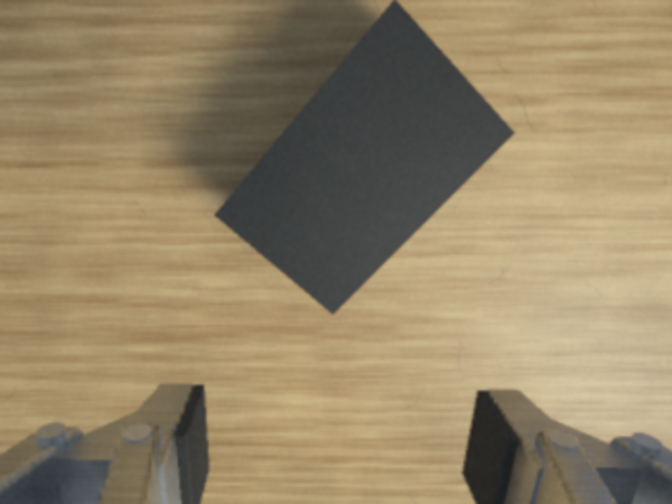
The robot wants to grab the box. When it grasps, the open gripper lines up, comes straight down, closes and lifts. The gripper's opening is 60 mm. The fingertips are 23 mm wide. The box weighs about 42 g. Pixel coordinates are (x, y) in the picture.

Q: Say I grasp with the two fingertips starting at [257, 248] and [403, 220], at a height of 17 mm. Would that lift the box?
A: No
